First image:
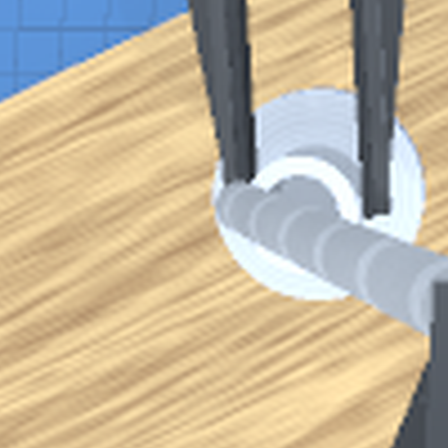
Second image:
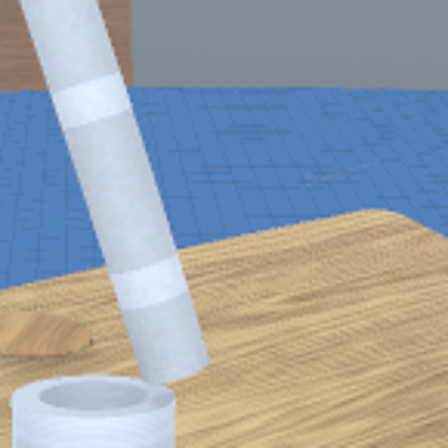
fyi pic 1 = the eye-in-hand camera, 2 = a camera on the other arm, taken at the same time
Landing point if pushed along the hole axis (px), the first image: x=241, y=204
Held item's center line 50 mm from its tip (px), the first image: x=316, y=241
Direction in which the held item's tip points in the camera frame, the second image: [0.31, 0.90, 0.30]
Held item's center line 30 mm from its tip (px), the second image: x=86, y=87
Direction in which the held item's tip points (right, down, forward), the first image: [-0.29, -0.09, 0.95]
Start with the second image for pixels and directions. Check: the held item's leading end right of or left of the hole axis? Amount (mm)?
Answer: Right, 8.6 mm
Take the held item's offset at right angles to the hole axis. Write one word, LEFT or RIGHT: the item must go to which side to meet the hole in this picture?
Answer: LEFT
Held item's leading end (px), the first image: x=239, y=206
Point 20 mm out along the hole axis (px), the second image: x=91, y=202
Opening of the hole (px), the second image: x=93, y=395
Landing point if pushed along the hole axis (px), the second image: x=176, y=398
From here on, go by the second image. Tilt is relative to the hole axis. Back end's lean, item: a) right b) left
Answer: b
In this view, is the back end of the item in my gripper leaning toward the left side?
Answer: Yes
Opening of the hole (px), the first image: x=300, y=214
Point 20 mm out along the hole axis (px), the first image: x=287, y=228
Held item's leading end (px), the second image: x=176, y=370
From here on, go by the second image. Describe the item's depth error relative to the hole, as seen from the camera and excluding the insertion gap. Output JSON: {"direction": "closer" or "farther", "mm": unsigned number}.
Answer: {"direction": "closer", "mm": 1.0}
